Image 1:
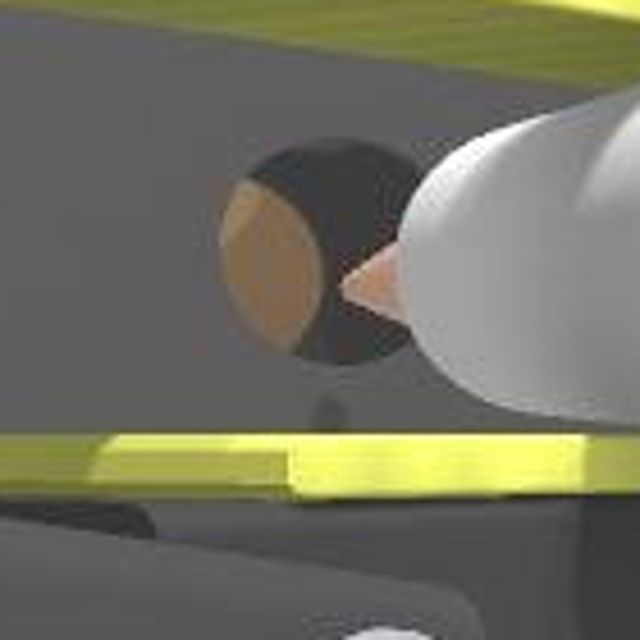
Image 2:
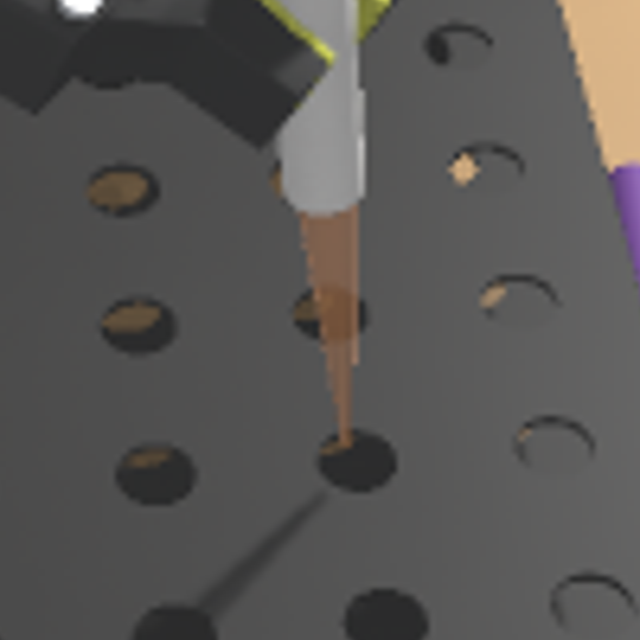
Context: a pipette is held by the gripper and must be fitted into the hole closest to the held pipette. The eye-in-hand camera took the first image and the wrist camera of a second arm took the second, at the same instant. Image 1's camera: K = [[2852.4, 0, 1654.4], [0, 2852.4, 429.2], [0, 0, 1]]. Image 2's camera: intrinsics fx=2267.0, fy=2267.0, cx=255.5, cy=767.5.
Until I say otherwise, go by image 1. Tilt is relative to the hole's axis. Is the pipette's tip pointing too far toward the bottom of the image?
No

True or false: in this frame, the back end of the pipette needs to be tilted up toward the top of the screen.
True

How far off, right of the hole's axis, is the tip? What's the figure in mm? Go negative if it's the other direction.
-0.7

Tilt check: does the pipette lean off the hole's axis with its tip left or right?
Right

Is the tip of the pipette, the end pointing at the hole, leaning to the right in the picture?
Yes

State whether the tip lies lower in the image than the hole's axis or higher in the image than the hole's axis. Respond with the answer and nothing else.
Lower

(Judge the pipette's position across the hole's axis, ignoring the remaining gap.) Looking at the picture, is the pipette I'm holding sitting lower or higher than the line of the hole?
lower
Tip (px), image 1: (357, 287)
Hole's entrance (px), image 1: (344, 251)
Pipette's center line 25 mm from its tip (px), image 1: (444, 279)
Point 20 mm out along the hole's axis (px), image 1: (465, 230)
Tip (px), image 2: (347, 445)
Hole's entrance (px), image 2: (356, 460)
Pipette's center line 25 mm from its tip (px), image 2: (336, 315)
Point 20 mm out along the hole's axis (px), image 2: (366, 365)
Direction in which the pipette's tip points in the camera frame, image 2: [0.09, 0.58, 0.81]
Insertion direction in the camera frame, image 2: [-0.03, 0.54, 0.84]
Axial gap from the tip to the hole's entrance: 5.0 mm
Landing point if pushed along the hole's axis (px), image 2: (345, 467)
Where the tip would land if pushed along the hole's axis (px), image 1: (330, 291)

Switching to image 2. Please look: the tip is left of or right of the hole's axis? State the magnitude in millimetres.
1.6 mm left

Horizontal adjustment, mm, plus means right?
1.6 mm
